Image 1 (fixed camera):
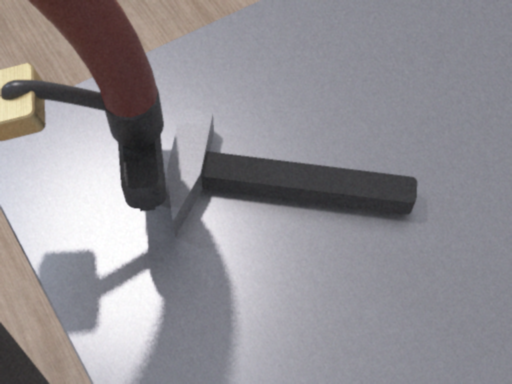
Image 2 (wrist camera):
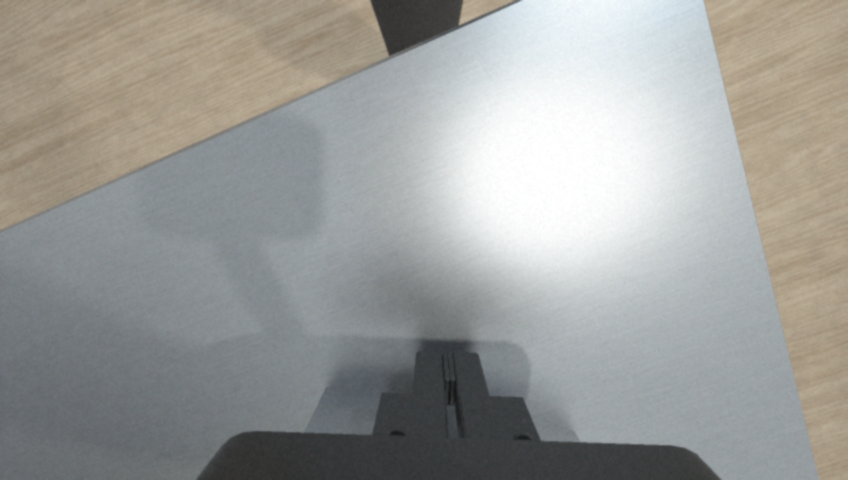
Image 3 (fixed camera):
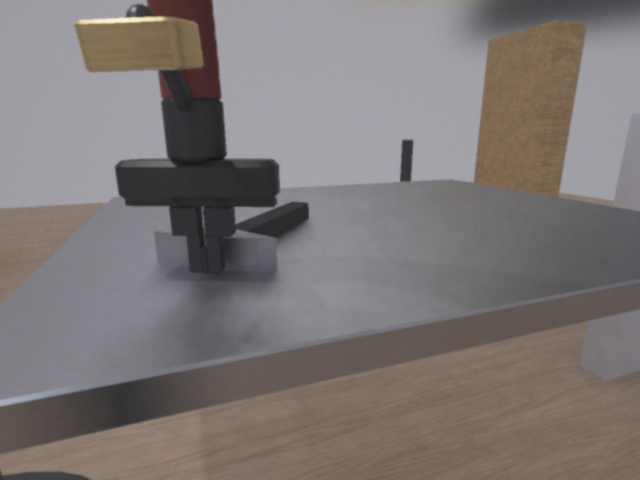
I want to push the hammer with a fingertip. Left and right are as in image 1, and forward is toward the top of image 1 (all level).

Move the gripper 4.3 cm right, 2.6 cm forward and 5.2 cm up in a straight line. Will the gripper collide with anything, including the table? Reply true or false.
true
